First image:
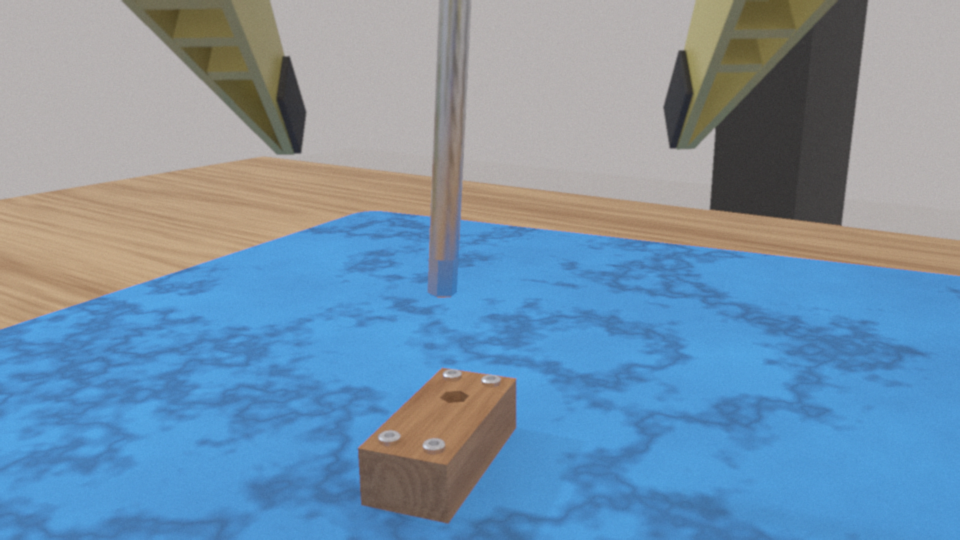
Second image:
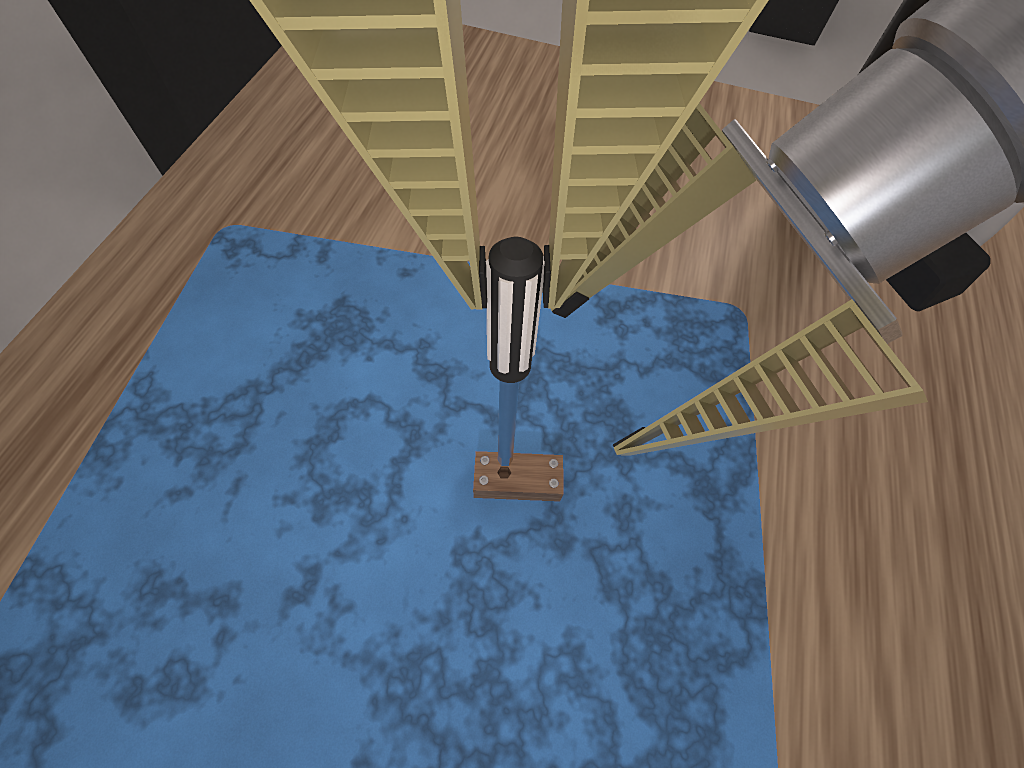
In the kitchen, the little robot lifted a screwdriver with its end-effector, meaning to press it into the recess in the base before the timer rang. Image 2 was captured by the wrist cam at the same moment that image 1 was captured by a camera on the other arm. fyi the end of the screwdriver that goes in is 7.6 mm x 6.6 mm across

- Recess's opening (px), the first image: [454, 396]
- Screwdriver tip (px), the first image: [442, 294]
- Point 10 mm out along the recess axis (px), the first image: [453, 361]
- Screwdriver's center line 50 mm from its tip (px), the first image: [450, 94]
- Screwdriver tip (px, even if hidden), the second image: [505, 460]
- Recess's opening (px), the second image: [504, 472]
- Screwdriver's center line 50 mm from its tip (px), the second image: [507, 412]
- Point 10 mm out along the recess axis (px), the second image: [505, 466]
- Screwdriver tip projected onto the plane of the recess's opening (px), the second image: [503, 477]
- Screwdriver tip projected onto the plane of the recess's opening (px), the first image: [444, 394]
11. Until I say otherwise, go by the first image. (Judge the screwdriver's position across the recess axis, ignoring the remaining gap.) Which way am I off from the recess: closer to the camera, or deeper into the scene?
Deeper into the scene.
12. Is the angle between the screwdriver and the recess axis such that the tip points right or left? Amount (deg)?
Left, 4°
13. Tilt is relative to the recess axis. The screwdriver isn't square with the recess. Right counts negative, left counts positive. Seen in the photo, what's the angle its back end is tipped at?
-4°
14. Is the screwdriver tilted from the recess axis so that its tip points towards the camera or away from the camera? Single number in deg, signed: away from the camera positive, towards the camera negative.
0
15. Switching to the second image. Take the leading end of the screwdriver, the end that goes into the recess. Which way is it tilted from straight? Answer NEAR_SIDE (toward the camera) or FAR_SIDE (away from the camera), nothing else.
NEAR_SIDE
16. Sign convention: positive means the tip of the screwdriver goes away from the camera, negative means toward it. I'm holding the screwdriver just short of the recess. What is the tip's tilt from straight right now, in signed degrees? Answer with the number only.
-3
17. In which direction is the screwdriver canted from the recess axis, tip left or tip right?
Right
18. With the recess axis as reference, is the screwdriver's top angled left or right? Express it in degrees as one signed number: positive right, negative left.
-2
